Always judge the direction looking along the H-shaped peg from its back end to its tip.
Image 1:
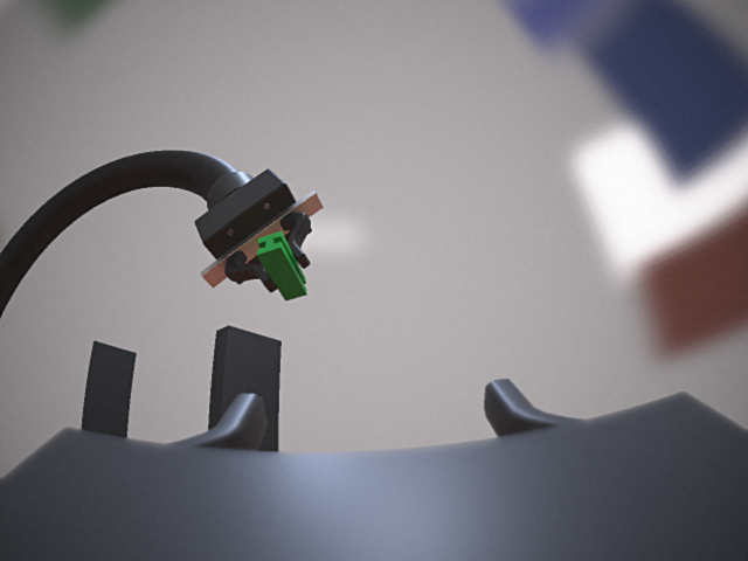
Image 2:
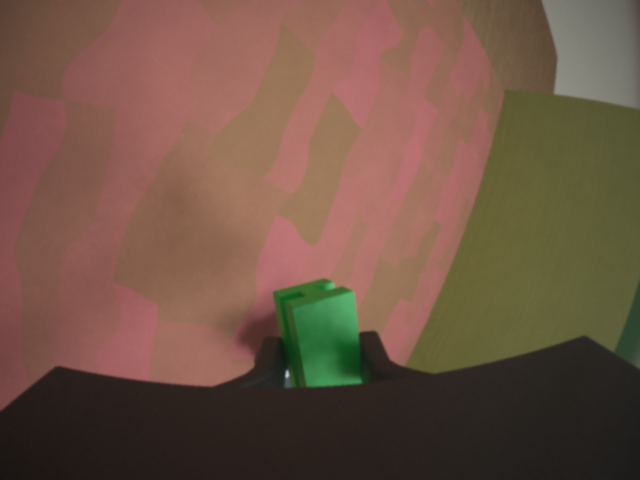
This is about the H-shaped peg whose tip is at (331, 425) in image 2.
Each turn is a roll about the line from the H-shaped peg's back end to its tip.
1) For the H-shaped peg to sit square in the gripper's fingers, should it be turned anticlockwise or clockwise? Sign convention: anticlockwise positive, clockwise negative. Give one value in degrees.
-24
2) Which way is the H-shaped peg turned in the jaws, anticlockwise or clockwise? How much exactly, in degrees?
24 degrees anticlockwise
